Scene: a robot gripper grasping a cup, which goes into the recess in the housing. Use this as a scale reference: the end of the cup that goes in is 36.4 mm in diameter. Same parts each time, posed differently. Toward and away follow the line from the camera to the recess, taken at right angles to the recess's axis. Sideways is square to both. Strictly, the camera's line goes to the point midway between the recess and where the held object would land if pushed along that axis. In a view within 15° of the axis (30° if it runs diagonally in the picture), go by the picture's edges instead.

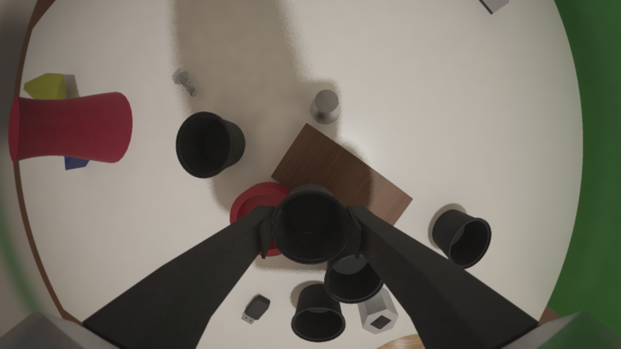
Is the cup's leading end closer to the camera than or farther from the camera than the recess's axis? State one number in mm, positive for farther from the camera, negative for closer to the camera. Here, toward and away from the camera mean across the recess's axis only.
-23.2
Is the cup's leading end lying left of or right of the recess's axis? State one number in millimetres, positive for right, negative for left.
25.6
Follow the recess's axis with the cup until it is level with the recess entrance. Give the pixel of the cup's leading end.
(310, 209)

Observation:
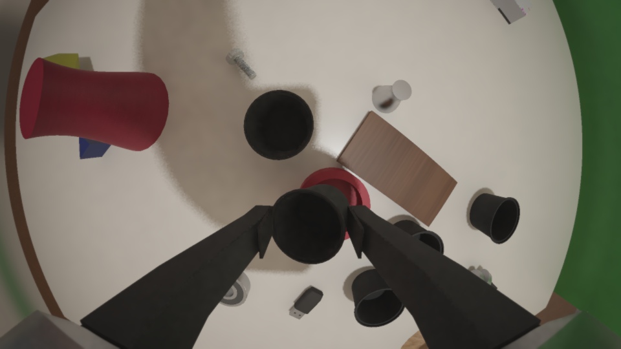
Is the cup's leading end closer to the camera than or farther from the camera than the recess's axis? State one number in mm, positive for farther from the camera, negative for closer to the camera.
-2.1
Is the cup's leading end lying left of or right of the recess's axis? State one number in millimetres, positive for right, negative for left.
-7.1
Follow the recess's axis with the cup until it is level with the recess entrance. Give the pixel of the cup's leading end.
(323, 207)

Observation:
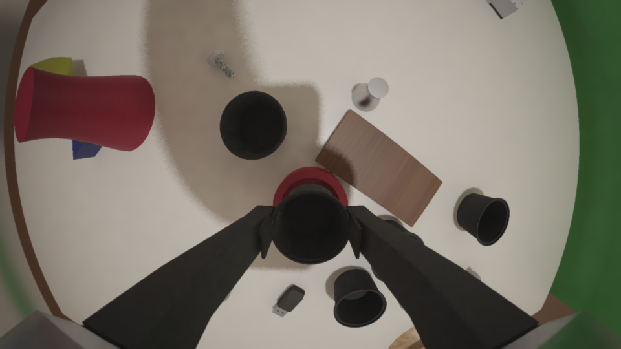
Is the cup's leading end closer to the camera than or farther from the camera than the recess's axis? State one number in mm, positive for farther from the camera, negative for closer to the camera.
0.0
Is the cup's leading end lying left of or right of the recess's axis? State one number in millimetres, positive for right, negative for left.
0.0
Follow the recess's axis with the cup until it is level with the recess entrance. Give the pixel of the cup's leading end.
(310, 207)

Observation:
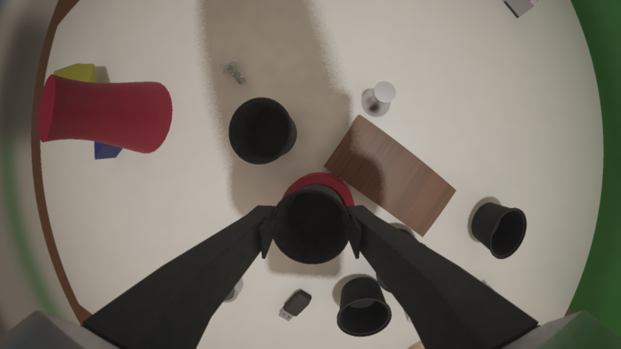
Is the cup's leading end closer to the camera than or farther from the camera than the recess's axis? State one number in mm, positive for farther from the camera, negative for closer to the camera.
-2.9
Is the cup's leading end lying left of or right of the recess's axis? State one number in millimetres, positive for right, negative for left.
-1.1
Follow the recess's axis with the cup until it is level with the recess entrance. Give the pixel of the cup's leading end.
(316, 208)

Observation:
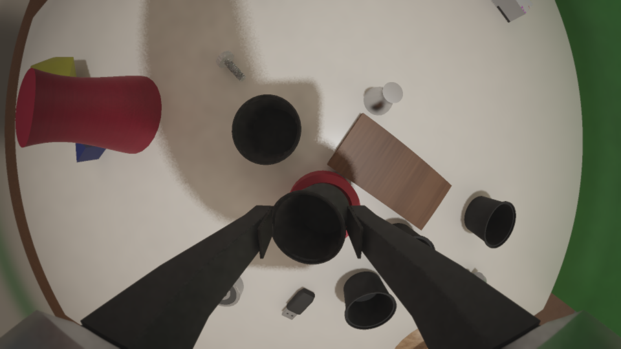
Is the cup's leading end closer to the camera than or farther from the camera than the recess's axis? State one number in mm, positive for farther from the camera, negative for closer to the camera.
-3.5
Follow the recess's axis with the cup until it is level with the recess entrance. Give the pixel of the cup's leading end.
(322, 207)

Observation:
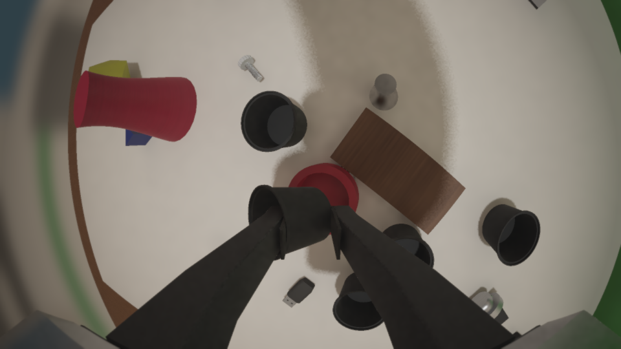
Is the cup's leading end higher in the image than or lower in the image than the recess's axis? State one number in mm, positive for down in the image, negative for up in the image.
4.4
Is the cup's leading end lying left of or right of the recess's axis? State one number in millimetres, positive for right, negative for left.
-0.4
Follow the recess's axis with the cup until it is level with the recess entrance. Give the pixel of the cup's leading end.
(320, 206)
